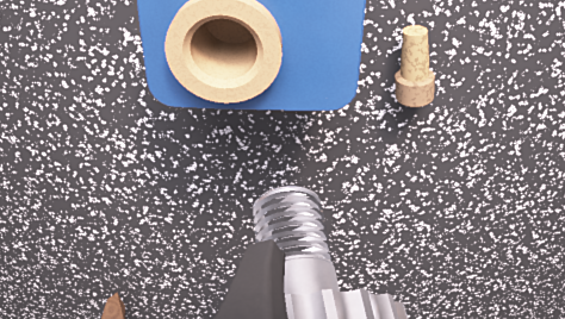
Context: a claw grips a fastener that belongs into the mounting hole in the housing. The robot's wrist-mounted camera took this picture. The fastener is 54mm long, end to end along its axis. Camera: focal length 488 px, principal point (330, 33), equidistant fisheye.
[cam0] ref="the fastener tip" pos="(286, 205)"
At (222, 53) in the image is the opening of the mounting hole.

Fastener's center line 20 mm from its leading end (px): (296, 265)
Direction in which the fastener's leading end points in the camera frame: [-0.18, -0.57, 0.80]
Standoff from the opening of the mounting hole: 29.2 mm
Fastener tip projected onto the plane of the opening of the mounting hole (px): (287, 142)
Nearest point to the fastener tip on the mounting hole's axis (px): (207, 107)

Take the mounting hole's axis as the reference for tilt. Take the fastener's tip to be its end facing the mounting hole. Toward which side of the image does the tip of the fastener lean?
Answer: Left

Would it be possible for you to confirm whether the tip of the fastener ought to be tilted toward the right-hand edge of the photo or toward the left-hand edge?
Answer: It ought to be tilted toward the right-hand edge.

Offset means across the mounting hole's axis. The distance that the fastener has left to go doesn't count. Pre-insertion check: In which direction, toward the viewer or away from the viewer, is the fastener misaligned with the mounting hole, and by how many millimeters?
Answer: Away from the viewer, 30.8 mm

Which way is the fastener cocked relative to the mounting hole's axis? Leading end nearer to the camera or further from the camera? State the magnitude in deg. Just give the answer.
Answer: 9° nearer

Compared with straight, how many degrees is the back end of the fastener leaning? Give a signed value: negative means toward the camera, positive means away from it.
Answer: +9°
